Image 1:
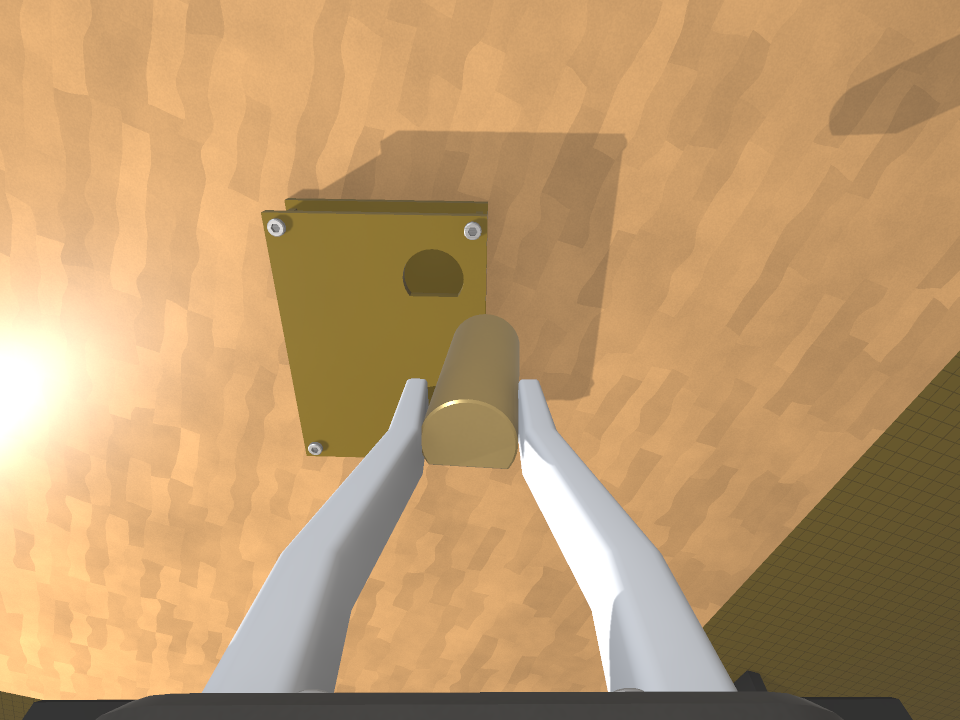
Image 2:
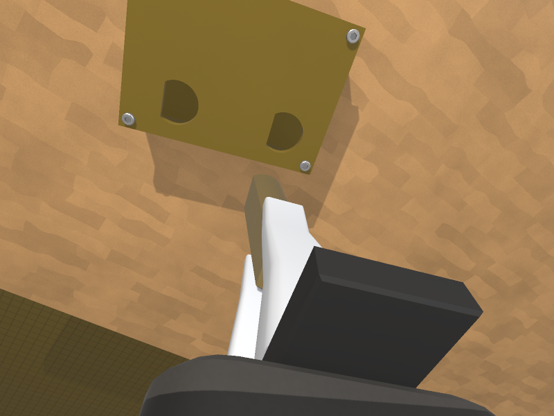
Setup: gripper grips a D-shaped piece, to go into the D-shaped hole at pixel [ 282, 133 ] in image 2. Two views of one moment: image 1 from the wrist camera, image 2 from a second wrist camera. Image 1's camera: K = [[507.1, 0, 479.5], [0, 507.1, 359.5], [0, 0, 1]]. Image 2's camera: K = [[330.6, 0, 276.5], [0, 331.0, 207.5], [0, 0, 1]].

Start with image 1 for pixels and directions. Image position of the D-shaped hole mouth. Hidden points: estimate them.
[433, 279]
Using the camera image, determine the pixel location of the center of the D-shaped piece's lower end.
[485, 345]
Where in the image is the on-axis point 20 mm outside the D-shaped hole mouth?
[427, 296]
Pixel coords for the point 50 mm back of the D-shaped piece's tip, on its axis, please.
[472, 419]
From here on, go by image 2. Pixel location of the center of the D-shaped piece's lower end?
[260, 194]
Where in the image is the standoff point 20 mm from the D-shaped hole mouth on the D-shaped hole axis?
[285, 144]
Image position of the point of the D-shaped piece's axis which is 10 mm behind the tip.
[262, 202]
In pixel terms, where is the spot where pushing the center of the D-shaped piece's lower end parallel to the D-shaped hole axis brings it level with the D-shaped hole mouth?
[259, 162]
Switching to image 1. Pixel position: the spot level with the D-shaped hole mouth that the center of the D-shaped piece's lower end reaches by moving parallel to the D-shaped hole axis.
[487, 299]
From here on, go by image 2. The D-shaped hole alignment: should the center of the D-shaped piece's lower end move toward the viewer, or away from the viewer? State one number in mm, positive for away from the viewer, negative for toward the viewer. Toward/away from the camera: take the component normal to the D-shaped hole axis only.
-17
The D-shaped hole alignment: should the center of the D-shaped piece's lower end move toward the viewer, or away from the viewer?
toward
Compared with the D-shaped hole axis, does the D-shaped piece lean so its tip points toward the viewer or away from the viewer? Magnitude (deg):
away, 0.9°
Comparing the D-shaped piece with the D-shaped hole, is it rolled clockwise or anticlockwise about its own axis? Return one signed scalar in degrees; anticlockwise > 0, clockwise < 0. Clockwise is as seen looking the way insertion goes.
0.0
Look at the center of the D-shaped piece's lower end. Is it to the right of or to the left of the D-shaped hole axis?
left
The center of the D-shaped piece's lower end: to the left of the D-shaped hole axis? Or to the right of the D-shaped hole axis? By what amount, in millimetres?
left, 17 mm
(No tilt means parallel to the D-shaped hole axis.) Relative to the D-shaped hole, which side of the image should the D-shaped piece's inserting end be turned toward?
Right
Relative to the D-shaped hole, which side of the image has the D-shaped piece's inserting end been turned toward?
Left
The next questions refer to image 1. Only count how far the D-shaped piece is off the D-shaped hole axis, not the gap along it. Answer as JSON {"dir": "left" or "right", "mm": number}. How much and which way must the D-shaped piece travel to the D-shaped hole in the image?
{"dir": "left", "mm": 23}
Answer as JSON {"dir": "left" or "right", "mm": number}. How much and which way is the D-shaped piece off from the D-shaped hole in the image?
{"dir": "right", "mm": 23}
